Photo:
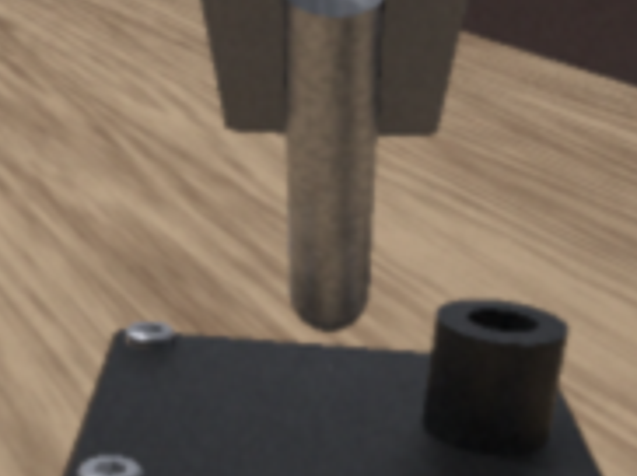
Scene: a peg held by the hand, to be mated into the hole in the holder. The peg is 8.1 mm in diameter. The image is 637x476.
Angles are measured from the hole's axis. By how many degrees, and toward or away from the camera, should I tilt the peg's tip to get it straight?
24.1 degrees, toward the camera.
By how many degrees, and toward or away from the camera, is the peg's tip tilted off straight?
24.1 degrees, away from the camera.
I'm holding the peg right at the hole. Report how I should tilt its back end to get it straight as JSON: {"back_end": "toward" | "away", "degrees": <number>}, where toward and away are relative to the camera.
{"back_end": "away", "degrees": 24.1}
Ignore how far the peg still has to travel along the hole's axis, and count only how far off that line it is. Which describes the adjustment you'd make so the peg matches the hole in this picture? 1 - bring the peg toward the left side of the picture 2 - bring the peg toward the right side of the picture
2
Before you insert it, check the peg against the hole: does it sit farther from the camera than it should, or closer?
Closer
